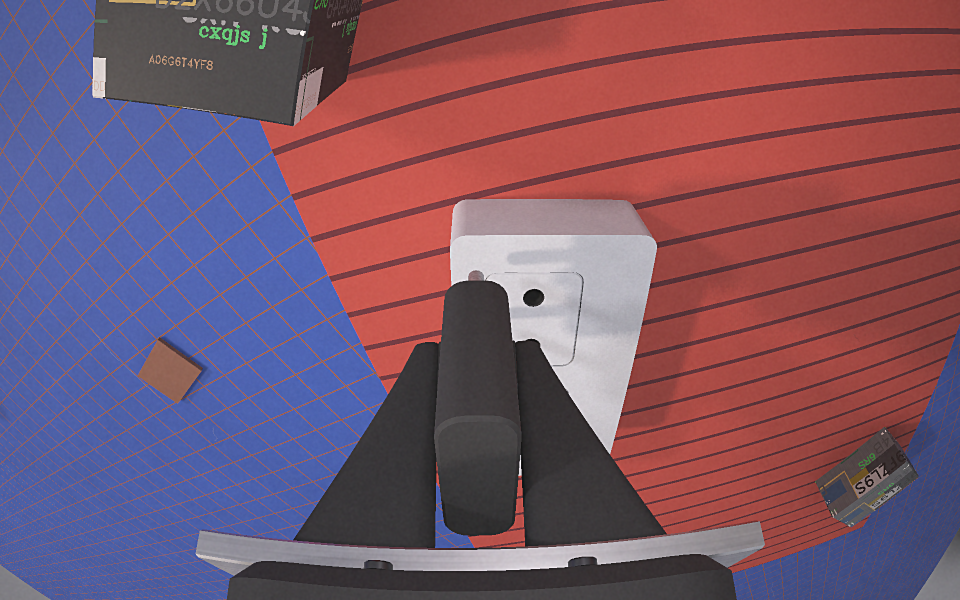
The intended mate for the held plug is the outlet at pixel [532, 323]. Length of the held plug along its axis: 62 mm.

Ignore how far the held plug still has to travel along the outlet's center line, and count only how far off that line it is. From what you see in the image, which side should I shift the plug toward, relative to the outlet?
The right
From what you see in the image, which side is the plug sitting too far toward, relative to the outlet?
The left
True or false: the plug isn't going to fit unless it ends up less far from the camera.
False
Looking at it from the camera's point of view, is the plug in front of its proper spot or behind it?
front
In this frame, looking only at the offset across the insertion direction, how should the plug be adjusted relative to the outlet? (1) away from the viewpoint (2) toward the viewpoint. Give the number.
1
